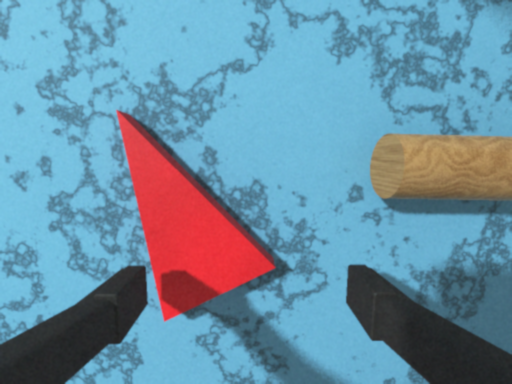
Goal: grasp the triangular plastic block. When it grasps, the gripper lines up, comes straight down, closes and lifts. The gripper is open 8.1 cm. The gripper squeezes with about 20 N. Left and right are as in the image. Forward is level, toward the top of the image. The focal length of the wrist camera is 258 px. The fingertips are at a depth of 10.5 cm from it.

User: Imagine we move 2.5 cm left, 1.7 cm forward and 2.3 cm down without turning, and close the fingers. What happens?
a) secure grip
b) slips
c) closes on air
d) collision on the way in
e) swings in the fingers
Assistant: a

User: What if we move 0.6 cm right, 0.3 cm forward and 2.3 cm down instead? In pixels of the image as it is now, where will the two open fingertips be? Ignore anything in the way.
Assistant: [176, 256] and [340, 255]
